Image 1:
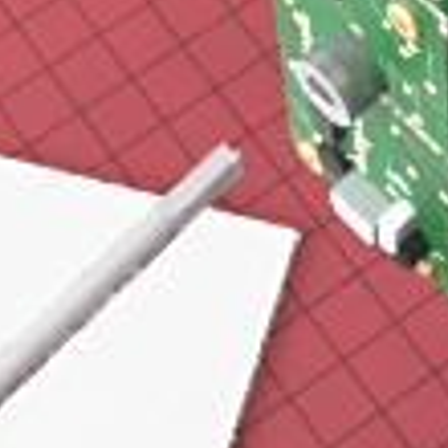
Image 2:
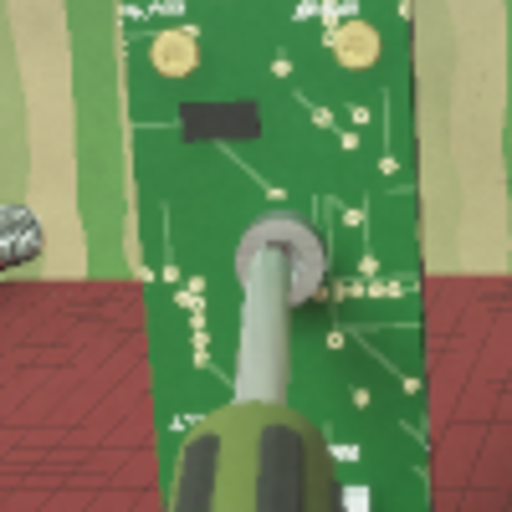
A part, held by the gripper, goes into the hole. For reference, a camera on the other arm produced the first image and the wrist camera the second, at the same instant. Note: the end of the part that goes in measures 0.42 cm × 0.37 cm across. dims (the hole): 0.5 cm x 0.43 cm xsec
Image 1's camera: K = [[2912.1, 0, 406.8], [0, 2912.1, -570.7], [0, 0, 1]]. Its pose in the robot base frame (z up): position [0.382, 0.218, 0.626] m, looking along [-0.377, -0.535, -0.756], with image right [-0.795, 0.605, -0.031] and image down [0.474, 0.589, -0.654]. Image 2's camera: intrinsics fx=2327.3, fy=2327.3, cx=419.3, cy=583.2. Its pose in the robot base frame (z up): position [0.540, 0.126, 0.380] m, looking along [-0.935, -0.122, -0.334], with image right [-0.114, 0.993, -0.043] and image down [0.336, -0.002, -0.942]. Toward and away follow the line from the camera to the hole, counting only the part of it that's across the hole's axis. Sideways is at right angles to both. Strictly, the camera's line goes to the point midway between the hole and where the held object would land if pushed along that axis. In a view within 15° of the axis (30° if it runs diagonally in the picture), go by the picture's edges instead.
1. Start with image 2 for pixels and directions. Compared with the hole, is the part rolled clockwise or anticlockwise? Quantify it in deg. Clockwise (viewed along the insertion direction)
Unclear from this view: somewhere between 9 degrees clockwise and 22 degrees anticlockwise. I'd look again from closer, or from another side.

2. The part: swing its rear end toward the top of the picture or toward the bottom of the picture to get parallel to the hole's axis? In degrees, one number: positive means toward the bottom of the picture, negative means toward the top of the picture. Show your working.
Tip at (270,265)
50 mm back along its center line: (260,402)
If it were straight, that would be at (231,395)
The difference has a component of 7.3 px toward the bottom of the picture
At about 12.21 px/mm, that's 7.3 / 12.21 = 0.6 mm
Its rear end leans asin(0.6 / 50) = 1° that way, so its tip points toward the top of the picture
Answer: -1

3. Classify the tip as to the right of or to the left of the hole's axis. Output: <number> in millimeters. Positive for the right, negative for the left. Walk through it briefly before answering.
Tip at (270,265), hole at (280,263)
Gap along the axis ≈ 12.7 mm
Pushed straight in, it lands at (277,240)
Its miss has a component of 2.3 px to the left
Scale that way ≈ 9.53 px/mm
Offset = 2.3 / 9.53 = 0.2 mm
Answer: -0.2

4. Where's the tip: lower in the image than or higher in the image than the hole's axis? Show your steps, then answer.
Tip at (270,265), hole at (280,263)
Gap along the axis ≈ 12.7 mm
Pushed straight in, it lands at (277,240)
Its miss has a component of 22.5 px toward the top of the picture
Scale that way ≈ 9.44 px/mm
Offset = 22.5 / 9.44 = 2.4 mm
Answer: higher

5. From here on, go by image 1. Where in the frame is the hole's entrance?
(321,93)

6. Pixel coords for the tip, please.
(234,156)

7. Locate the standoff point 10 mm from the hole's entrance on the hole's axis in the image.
(254,151)

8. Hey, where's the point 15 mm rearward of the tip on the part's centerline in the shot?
(134,251)

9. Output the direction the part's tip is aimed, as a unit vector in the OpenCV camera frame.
[0.69, -0.57, 0.45]

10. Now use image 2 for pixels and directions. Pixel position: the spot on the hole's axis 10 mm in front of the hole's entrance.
(274,283)

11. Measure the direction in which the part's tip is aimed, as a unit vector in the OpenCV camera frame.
[-0.05, -0.34, 0.94]

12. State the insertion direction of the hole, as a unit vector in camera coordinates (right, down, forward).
[0.00, -0.33, 0.94]

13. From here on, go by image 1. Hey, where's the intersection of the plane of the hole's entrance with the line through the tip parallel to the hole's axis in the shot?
(319,82)
